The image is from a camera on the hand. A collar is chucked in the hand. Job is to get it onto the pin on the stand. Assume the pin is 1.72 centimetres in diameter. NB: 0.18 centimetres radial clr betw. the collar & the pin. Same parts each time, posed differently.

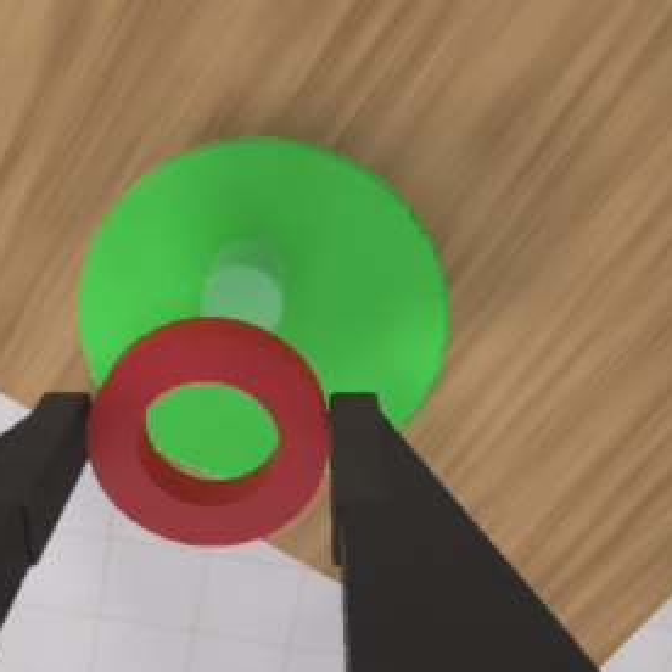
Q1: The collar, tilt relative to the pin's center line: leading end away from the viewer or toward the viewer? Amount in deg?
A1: 0°

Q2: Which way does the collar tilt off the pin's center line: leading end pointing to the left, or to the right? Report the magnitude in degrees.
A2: 0°

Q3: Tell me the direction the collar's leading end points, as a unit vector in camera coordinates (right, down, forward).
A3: [0.00, -0.33, 0.94]

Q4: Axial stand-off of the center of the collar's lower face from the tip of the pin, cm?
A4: 4.90 cm

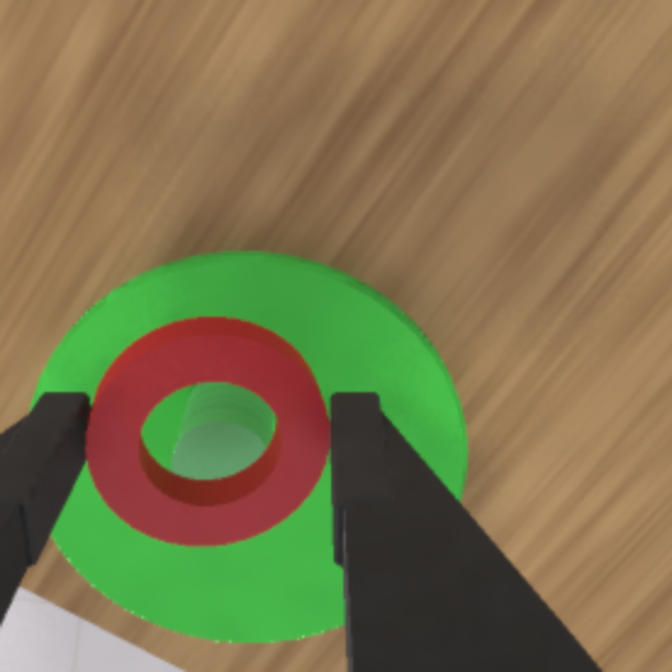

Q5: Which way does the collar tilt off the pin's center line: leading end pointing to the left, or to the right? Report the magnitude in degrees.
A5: Left, 9°

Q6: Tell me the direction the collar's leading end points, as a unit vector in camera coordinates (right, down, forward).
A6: [-0.16, -0.34, 0.93]

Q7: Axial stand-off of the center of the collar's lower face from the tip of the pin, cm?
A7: 1.14 cm

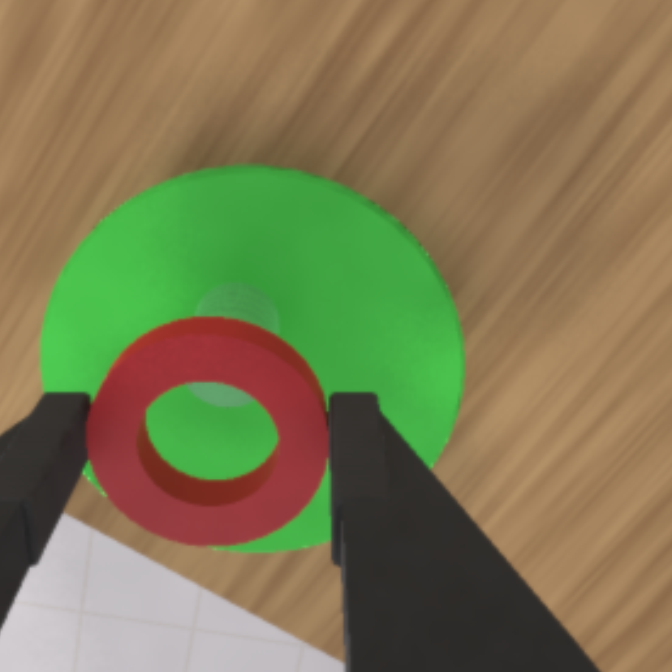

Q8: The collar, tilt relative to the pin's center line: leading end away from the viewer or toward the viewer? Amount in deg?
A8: 0°

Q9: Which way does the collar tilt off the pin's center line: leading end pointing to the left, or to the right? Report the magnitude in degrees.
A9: 0°

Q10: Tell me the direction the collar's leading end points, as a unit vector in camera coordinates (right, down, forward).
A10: [0.00, -0.33, 0.94]

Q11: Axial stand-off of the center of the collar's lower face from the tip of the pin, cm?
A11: 2.26 cm

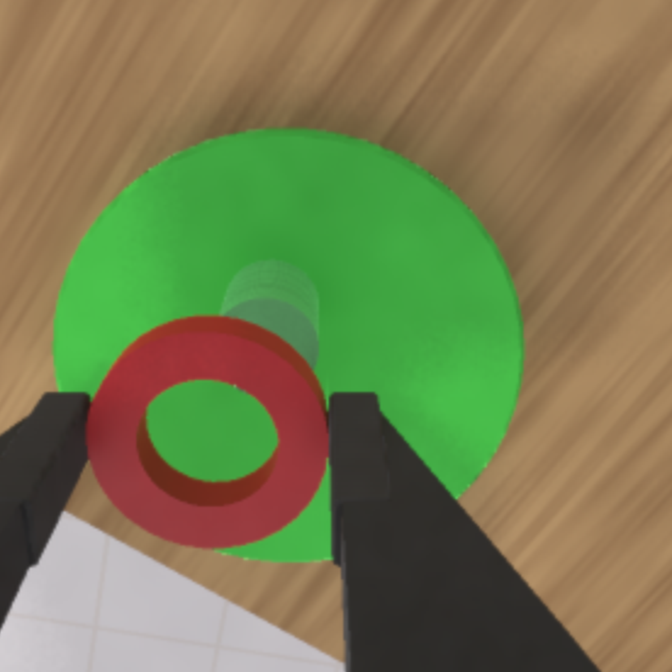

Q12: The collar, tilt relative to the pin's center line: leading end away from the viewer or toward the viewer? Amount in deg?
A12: Away, 1°

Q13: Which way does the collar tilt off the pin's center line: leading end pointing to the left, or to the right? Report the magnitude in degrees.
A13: Right, 1°

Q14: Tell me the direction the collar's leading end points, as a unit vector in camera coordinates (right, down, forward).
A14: [0.02, -0.30, 0.95]

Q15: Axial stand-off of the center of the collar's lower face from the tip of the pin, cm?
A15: 0.82 cm

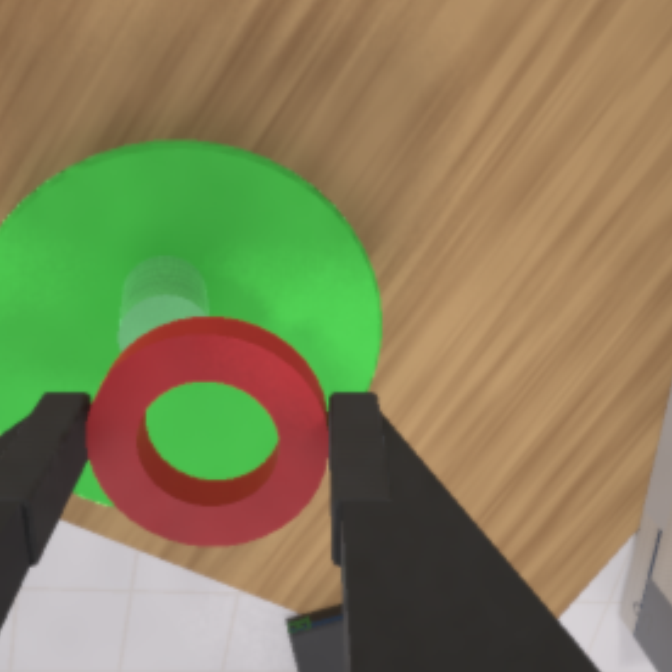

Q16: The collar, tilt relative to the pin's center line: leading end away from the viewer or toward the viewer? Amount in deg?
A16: Away, 3°

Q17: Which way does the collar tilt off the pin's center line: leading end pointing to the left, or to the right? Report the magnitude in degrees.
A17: Right, 10°

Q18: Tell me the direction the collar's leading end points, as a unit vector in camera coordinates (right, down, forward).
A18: [0.00, -0.33, 0.94]

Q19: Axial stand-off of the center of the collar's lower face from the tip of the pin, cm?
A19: 3.04 cm

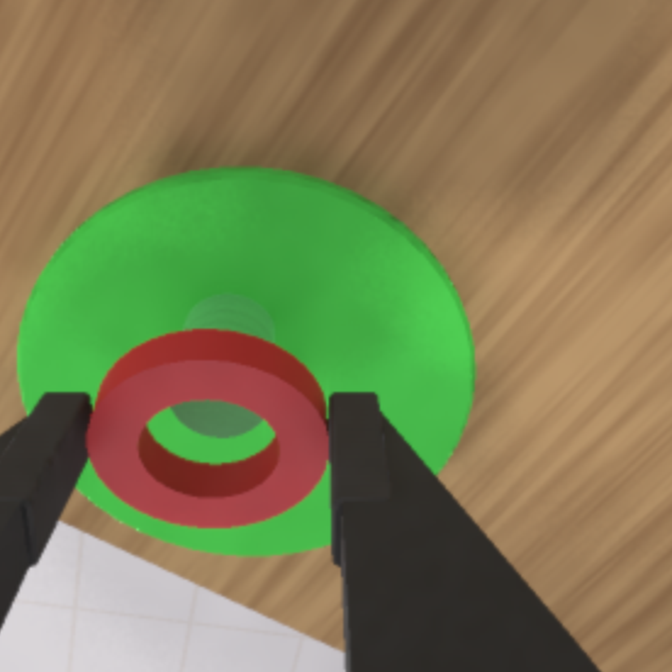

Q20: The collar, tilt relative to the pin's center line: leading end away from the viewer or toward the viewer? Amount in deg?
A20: Toward, 8°

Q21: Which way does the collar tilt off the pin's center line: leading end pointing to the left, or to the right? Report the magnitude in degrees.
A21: Left, 2°

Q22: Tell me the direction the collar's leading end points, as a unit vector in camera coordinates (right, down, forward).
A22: [-0.03, -0.57, 0.82]

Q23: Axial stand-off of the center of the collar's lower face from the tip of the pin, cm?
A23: 0.93 cm

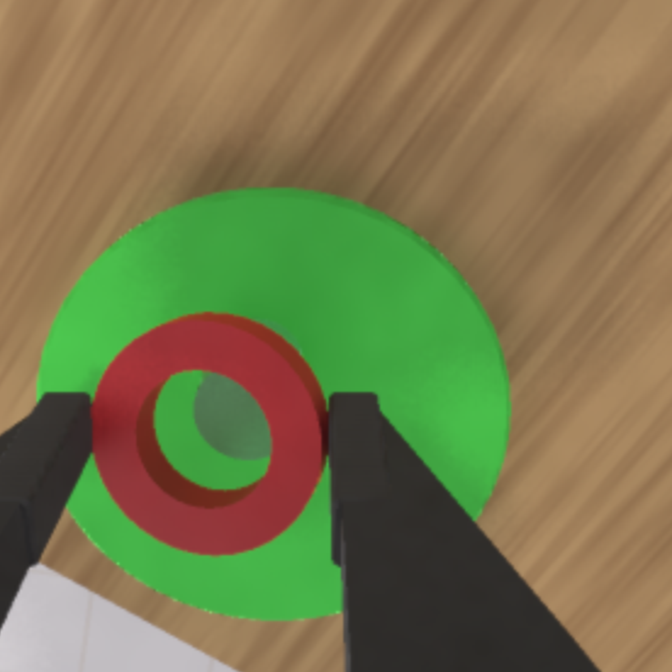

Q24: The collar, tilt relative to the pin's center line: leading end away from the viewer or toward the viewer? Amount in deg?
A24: Away, 6°

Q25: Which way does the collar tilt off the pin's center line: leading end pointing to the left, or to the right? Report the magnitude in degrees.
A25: Right, 14°

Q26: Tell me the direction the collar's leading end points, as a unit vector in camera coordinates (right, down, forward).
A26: [0.20, -0.13, 0.97]

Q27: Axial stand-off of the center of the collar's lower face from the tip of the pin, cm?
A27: 0.46 cm

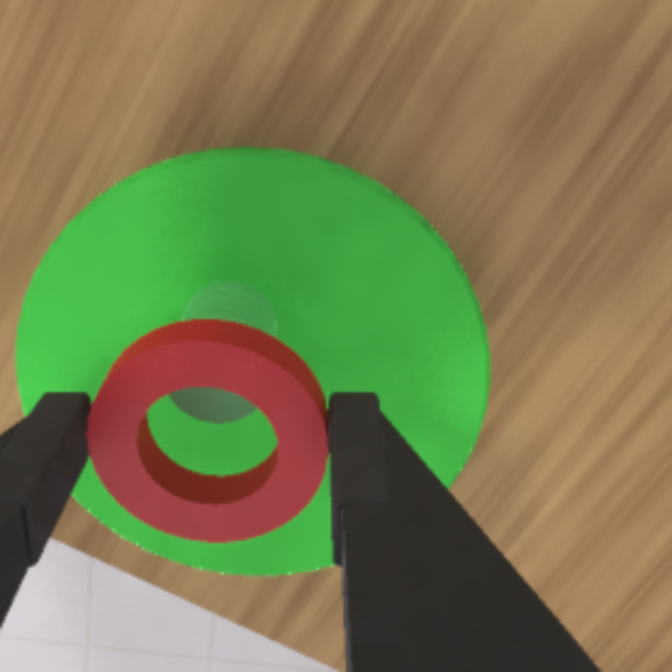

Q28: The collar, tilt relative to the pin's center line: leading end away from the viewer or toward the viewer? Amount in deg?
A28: Toward, 4°

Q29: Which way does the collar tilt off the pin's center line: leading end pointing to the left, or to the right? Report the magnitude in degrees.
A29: Right, 1°

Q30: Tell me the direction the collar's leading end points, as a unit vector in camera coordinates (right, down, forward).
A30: [0.04, -0.40, 0.92]

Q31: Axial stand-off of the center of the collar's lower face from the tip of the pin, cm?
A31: 0.58 cm
